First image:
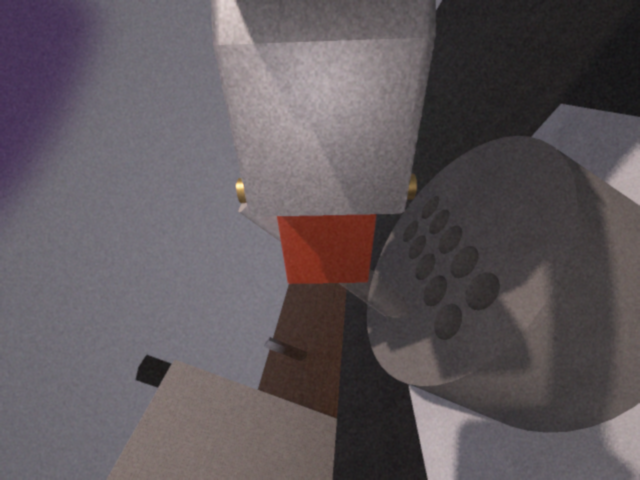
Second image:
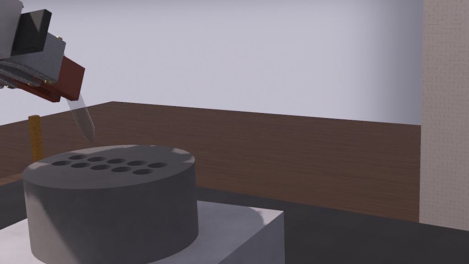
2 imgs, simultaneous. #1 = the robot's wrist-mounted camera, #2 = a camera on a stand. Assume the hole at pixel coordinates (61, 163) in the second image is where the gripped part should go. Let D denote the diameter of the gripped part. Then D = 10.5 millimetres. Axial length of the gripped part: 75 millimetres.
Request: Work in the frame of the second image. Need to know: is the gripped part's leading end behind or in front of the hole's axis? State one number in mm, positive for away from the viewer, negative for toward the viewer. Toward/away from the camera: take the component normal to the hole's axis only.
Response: 15.7

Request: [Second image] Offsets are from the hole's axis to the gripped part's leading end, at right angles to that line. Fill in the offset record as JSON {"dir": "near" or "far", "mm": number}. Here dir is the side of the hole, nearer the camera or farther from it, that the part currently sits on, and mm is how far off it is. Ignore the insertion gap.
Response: {"dir": "far", "mm": 15.7}

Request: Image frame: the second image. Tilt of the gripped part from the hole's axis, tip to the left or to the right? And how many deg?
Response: Right, 16°

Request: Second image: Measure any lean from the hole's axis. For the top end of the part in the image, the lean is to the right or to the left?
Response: left

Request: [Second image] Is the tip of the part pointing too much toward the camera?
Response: No

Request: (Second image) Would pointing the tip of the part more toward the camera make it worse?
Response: No
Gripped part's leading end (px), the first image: (406, 315)
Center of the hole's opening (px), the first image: (481, 290)
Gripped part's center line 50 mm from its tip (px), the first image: (313, 245)
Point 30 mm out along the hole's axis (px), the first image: (408, 252)
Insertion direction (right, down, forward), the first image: [0.88, 0.44, 0.19]
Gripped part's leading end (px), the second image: (92, 141)
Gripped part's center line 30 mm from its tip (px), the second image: (76, 103)
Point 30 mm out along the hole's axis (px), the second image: (57, 120)
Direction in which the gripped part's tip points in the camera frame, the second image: [0.28, 0.88, 0.38]
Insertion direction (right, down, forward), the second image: [0.04, 0.98, 0.21]
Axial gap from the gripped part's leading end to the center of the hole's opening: 9.6 mm
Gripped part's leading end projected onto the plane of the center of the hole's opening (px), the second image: (93, 154)
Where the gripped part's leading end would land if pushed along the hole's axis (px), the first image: (426, 324)

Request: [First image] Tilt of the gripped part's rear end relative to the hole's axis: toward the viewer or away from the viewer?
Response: Toward
